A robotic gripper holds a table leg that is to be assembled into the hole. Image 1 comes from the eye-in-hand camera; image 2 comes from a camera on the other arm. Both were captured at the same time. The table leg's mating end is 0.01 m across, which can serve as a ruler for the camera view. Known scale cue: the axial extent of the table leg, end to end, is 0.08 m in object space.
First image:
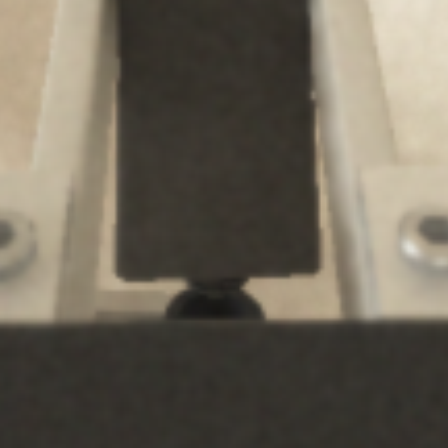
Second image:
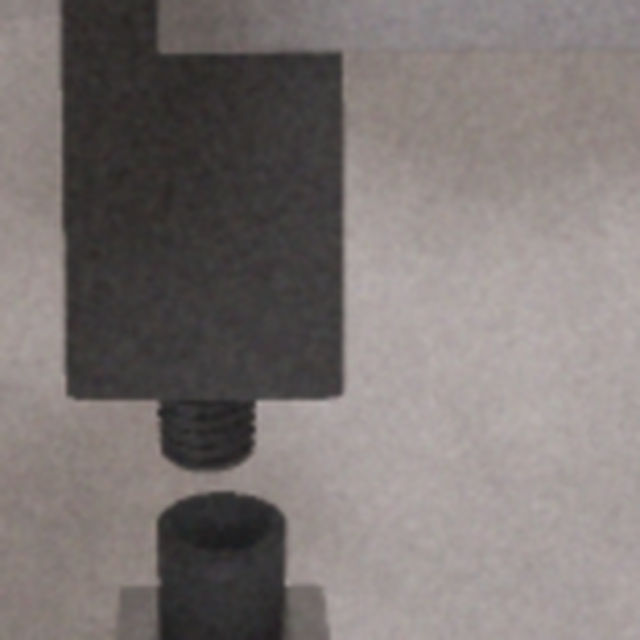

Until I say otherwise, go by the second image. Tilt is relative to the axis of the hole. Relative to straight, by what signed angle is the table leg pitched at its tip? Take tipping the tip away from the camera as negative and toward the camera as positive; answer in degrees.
-3°
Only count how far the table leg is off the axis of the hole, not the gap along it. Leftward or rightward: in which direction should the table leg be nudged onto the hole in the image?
Rightward
